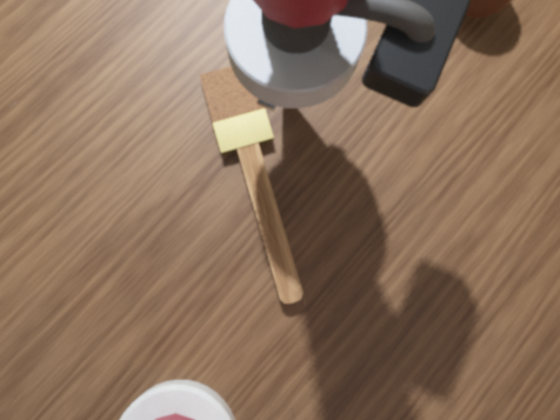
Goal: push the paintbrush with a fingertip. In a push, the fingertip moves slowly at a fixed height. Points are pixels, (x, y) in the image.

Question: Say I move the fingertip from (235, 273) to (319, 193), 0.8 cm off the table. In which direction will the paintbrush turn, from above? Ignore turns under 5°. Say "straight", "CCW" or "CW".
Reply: CCW
